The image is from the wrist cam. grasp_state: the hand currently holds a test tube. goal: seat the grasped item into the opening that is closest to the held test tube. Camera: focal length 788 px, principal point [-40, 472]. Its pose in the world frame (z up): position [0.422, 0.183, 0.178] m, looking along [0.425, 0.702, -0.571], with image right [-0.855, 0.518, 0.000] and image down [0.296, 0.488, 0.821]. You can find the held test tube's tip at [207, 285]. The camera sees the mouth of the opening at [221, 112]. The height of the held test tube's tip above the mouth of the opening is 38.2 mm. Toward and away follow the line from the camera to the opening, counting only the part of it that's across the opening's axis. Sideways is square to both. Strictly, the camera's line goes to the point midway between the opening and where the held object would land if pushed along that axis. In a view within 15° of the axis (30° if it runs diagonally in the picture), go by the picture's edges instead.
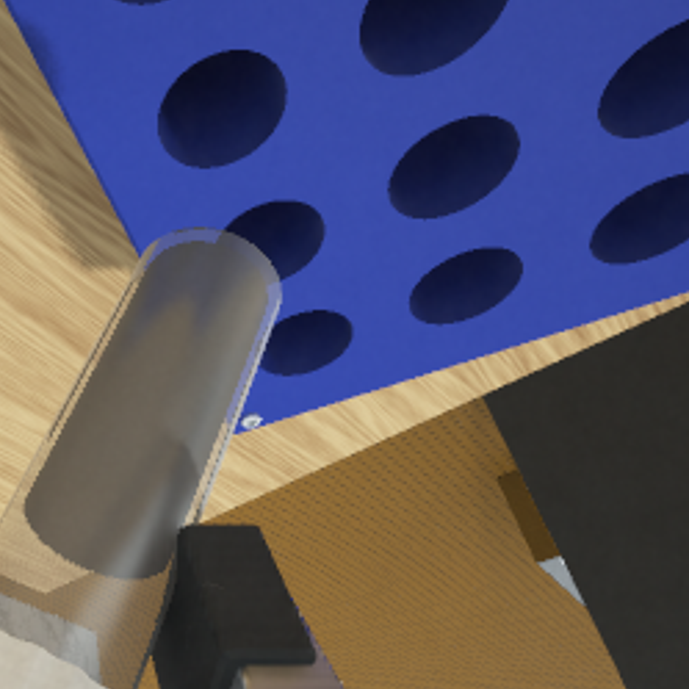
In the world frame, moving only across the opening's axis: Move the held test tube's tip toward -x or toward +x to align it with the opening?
-x
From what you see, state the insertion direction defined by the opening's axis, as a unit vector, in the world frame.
[0.00, 0.00, -1.00]
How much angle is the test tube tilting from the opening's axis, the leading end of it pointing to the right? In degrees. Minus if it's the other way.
+23.2
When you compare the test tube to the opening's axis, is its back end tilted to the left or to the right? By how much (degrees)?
left, 23.2 degrees
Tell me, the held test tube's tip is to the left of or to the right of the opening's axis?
left
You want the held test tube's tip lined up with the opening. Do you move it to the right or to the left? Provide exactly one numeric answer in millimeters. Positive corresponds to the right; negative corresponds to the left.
+8.2
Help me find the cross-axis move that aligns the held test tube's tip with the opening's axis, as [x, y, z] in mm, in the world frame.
[-8.0, 3.5, 0.0]
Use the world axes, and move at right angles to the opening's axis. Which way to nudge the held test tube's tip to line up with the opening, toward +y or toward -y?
+y
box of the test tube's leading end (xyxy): [144, 229, 275, 335]
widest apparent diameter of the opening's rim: 140 px
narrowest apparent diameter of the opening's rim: 105 px
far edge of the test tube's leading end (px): [218, 335]
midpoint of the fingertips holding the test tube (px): [21, 593]
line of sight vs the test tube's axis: 40.1 degrees
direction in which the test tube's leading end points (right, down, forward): [0.44, -0.74, 0.51]
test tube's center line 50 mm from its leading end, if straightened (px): [302, 648]
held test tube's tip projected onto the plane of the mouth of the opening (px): [164, 119]
